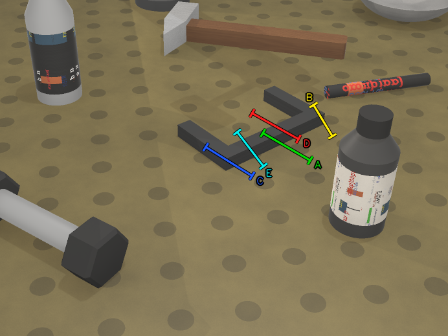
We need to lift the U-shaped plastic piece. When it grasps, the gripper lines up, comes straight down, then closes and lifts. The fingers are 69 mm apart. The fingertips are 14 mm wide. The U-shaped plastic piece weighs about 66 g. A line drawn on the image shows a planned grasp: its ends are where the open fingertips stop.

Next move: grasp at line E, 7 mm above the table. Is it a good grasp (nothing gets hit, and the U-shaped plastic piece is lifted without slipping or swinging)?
Yes
